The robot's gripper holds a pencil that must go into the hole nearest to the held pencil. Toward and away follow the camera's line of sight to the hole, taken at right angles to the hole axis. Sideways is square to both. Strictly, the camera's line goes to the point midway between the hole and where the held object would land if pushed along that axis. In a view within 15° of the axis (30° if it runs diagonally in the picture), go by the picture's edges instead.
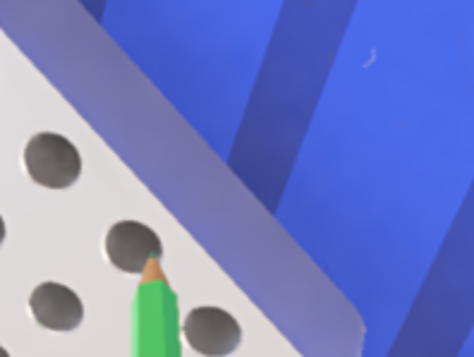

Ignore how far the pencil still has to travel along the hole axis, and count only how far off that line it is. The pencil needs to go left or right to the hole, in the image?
Left
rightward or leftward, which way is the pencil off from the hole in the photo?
rightward
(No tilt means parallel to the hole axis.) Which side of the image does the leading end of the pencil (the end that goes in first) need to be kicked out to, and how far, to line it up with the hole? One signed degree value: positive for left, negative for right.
-14°
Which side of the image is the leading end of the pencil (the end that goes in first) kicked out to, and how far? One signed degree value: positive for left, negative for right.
14°
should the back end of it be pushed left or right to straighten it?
left
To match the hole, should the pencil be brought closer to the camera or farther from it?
Farther
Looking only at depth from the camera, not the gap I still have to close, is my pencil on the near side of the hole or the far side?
It's on the near side.
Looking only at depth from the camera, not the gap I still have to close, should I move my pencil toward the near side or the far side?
Toward the far side.
